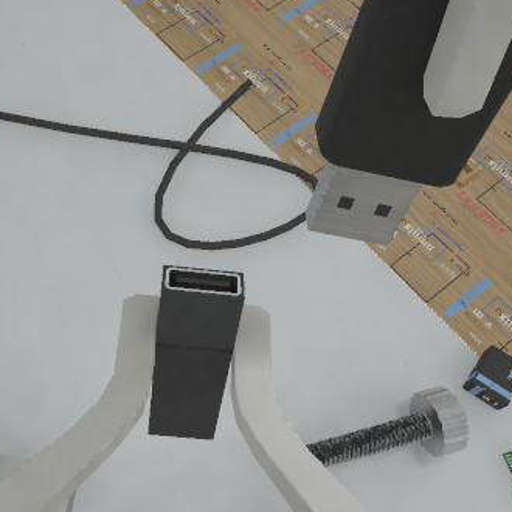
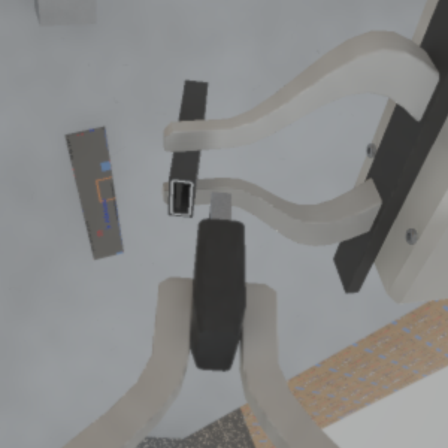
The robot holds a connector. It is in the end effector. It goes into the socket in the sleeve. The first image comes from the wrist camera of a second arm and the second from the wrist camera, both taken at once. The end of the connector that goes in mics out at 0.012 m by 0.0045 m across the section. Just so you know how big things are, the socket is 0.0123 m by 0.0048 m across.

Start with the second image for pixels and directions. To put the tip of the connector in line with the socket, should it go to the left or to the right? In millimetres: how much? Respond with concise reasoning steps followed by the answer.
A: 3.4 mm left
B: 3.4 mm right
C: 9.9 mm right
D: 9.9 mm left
Tip at [219, 212], socket at [181, 198]
Gap along the axis ≈ 20.8 mm
Pushed straight in, it lands at [224, 151]
Its miss has a component of 37.5 px to the right
Scale that way ≈ 3.79 px/mm
Offset = 37.5 / 3.79 = 9.9 mm
Answer: D

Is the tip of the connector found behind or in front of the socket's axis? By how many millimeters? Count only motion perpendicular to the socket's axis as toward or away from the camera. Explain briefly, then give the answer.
The second image: tip at [219, 212], socket at [181, 198]
The first image: tip at [345, 229], socket at [203, 281]
Let g be the gap along the axis, d the offset away from the second image's camera, and s the offset to the right in the second image
s ≈ 9.9 mm
In the second image it looks 1.8 mm out along the axis: 0.72 g + 0.7 d - 0.03 s = 1.8
In the first image it looks 19.1 mm across the axis (right is positive): -1.0 d + 0.06 s = 19.1
Solving: g = 20.9 mm, d = -18.5 mm
Answer: 18.5 mm in front

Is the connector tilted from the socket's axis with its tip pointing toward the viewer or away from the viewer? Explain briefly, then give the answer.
Tip at [219, 212]
30 mm back along its center line: [216, 312]
If it were straight, that would be at [209, 320]
The difference has a component of 8.6 px toward the viewer
At about 2.73 px/mm, that's 8.6 / 2.73 = 3.2 mm
Its back end leans asin(3.2 / 30) = 6° that way, so its tip points away from the viewer
Answer: away

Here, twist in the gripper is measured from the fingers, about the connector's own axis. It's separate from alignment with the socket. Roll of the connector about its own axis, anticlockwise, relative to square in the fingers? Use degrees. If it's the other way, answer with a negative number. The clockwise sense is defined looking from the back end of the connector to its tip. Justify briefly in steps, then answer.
Across its tip, its midline runs from [209, 211] to [228, 213]
Square in the fingers, that would run from [209, 211] to [228, 213]
So it's rolled about 0°
Answer: 0

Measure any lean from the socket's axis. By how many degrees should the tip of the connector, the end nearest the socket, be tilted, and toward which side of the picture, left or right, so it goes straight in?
2° to the right

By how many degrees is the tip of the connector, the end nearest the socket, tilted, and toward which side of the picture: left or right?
2° to the left

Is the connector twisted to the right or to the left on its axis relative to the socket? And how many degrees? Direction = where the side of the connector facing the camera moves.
0°
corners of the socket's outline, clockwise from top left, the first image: [169, 269], [237, 276], [237, 293], [168, 286]
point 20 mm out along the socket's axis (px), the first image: [218, 182]
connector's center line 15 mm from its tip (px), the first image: [392, 136]
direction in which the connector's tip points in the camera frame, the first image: [-0.21, 0.65, 0.73]
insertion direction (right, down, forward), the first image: [-0.10, 0.69, 0.71]
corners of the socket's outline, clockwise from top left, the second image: [173, 181], [191, 183], [188, 214], [172, 212]
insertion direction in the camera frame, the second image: [0.09, -0.83, 0.55]
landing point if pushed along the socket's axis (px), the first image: [310, 331]
